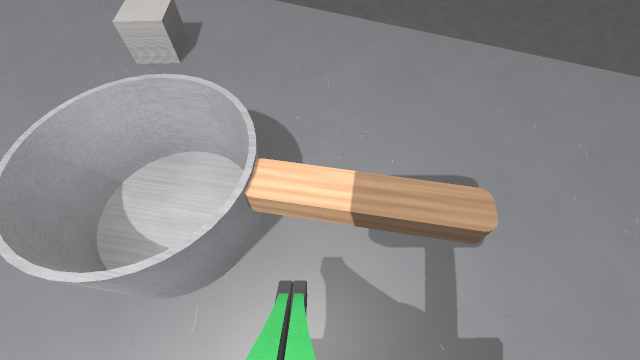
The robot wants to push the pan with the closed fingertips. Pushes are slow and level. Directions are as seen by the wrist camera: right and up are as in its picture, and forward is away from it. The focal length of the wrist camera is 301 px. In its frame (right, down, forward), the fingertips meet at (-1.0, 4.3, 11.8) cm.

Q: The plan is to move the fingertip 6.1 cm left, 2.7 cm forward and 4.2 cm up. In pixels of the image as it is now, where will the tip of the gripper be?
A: (172, 182)

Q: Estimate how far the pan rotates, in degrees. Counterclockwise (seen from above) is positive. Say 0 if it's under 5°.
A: 0
